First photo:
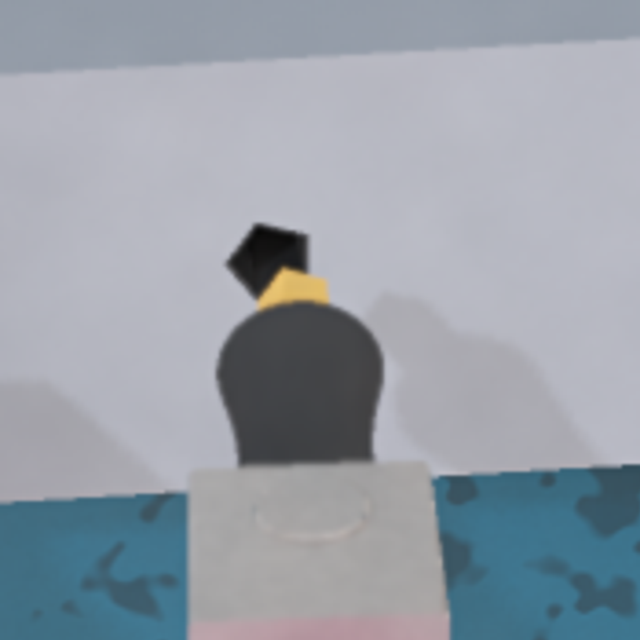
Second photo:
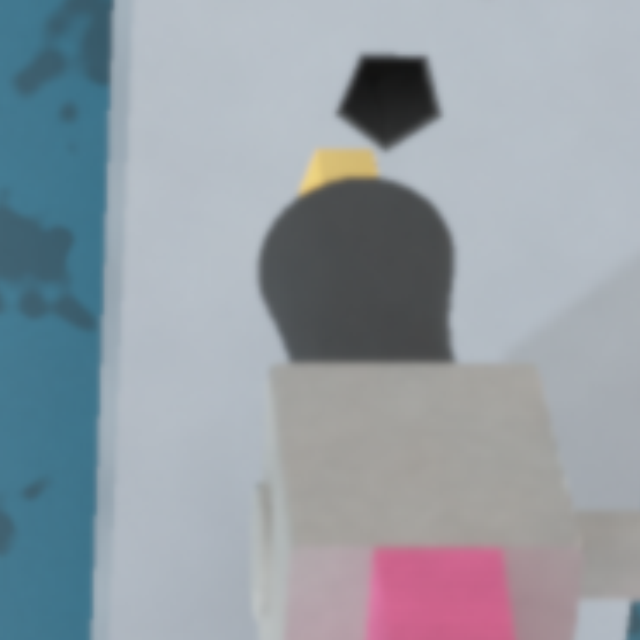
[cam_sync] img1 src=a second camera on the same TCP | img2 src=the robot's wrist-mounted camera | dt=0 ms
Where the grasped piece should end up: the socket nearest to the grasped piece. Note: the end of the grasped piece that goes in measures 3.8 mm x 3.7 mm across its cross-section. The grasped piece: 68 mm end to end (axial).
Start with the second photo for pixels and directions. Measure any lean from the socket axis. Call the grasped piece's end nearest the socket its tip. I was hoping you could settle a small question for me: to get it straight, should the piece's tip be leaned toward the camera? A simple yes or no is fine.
No
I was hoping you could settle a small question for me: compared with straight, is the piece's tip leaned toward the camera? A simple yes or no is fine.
Yes
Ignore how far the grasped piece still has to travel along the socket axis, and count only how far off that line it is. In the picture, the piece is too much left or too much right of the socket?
Too much left
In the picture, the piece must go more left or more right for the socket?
More right
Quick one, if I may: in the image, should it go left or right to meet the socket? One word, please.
right
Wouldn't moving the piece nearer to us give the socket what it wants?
No
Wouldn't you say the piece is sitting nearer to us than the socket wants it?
Yes
